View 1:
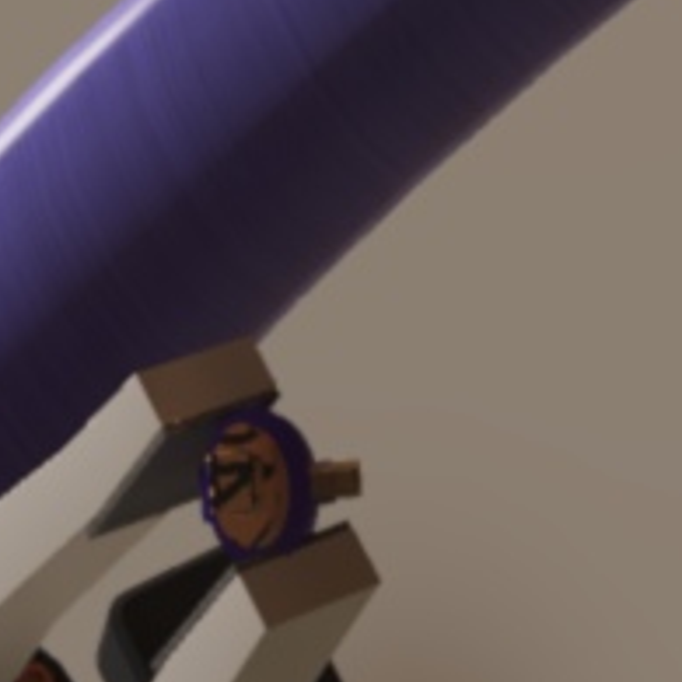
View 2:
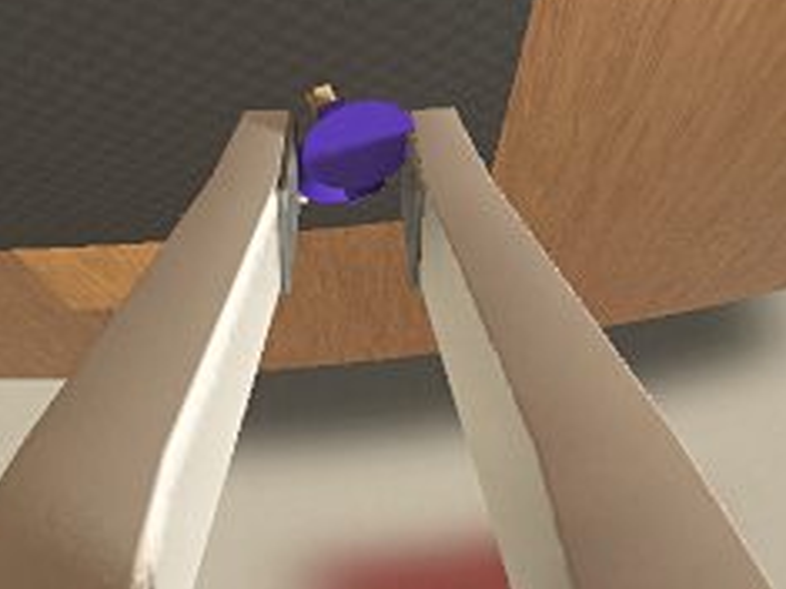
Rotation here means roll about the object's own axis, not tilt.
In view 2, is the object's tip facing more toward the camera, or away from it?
Away
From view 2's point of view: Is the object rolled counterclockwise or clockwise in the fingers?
Counterclockwise
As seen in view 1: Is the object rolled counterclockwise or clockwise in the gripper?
Clockwise
